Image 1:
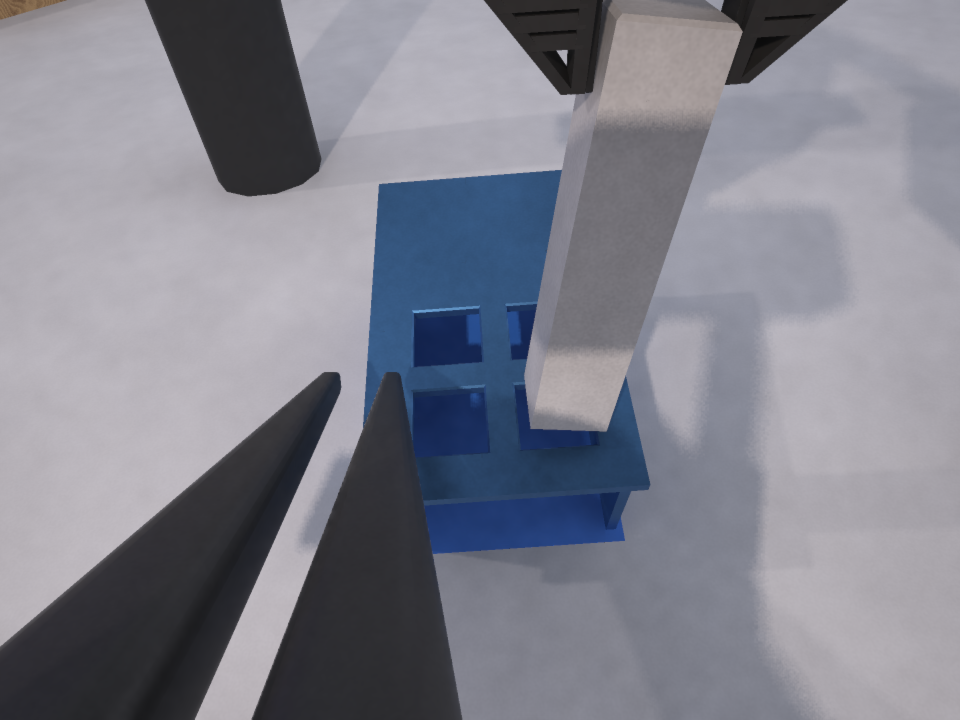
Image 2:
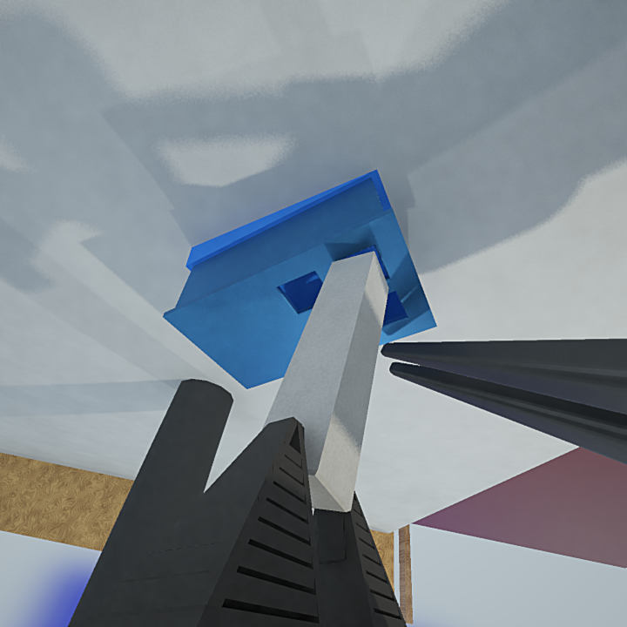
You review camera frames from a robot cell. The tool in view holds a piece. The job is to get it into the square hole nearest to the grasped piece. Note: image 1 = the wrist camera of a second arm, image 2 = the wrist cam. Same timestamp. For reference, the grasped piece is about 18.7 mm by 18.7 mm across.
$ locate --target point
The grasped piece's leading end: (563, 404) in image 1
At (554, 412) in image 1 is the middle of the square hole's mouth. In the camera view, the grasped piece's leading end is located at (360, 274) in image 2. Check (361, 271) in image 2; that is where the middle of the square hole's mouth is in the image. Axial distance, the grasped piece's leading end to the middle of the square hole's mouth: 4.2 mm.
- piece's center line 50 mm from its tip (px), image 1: (607, 231)
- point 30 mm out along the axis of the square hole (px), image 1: (561, 346)
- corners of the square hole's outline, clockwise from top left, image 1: (514, 384), (585, 378), (597, 443), (520, 448)
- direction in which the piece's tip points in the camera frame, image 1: [-0.08, 0.74, 0.67]
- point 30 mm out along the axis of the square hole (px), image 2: (370, 319)
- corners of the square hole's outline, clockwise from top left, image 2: (331, 264), (374, 245), (389, 279), (349, 294)
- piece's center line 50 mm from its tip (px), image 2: (335, 362)
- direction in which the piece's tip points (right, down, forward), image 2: [0.26, -0.64, 0.72]
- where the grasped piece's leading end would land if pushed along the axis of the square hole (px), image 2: (359, 268)
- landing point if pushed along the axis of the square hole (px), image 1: (562, 412)
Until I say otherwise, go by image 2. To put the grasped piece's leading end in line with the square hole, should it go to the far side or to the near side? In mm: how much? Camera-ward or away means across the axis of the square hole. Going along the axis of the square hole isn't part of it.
far side, 2 mm
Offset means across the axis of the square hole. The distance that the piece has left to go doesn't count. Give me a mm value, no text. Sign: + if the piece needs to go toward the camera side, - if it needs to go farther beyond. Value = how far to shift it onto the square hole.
-2
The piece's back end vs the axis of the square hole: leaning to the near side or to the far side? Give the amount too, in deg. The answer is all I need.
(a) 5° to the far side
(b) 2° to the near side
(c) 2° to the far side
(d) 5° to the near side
d
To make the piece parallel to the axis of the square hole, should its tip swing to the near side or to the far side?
near side
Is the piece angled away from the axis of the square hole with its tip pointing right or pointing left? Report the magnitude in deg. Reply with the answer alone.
right, 15°
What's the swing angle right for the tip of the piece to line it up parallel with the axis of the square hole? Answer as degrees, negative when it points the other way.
-15
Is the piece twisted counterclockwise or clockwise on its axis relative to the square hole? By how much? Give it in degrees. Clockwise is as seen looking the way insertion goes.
clockwise, 2°
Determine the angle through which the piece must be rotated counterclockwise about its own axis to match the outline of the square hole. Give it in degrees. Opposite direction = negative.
2
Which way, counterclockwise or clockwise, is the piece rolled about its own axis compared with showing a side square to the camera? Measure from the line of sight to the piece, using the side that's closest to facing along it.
counterclockwise
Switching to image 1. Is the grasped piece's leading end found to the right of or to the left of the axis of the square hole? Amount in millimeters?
right, 2 mm
